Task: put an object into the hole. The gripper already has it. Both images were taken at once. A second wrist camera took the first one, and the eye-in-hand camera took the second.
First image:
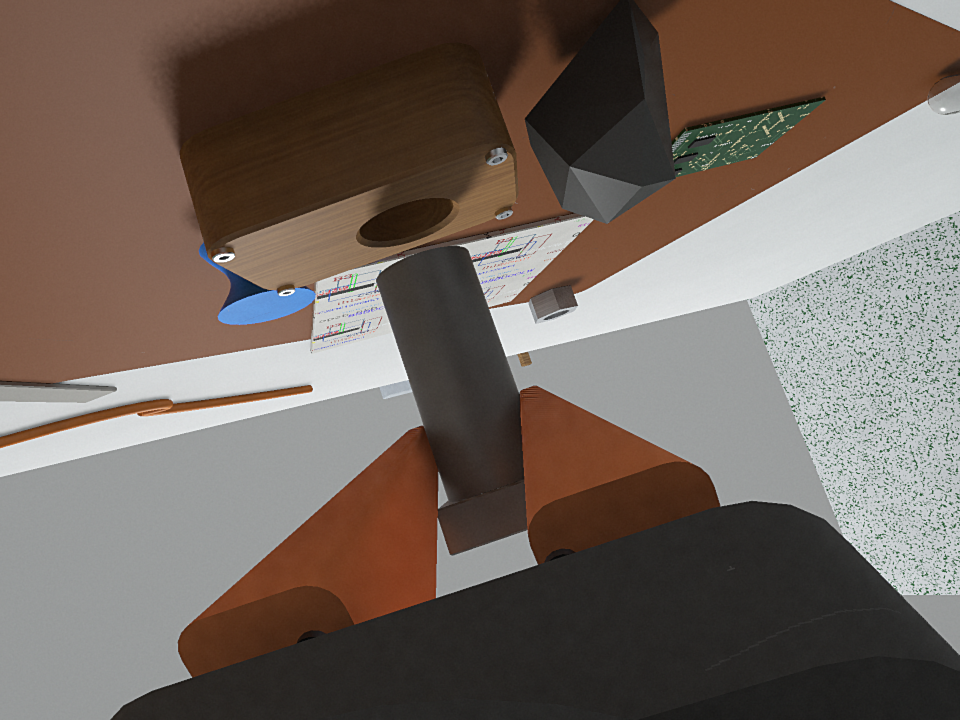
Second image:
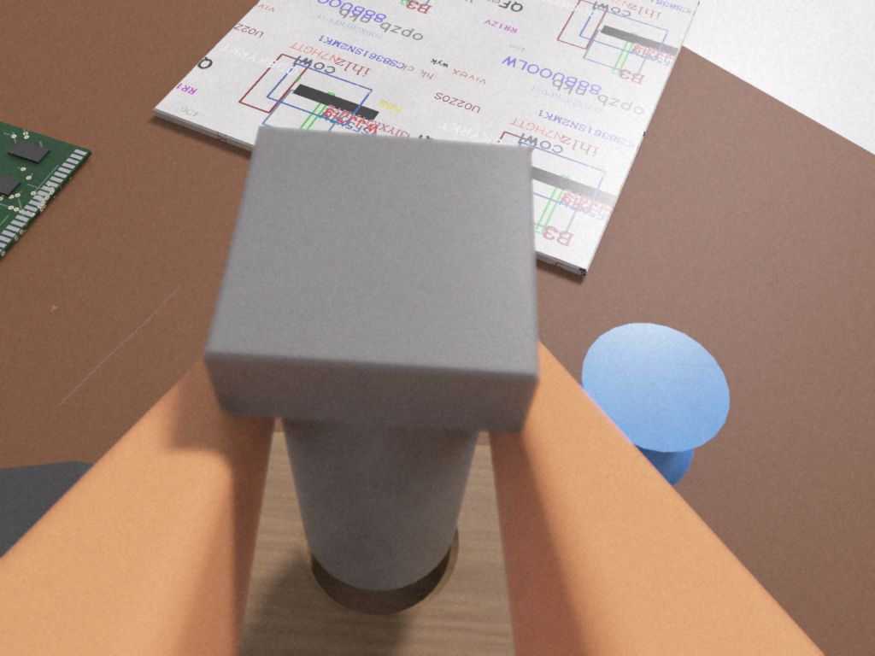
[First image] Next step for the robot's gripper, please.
It's lined up and straight, so guide it straight in.
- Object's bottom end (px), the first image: (422, 267)
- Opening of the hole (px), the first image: (408, 224)
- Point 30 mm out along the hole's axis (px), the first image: (441, 324)
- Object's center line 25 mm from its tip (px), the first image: (451, 352)
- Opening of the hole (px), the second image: (379, 538)
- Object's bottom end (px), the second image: (380, 513)
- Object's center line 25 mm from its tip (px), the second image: (381, 451)
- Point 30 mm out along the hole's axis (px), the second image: (382, 474)
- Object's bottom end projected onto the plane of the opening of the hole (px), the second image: (379, 538)
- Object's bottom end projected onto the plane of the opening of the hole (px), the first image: (408, 224)
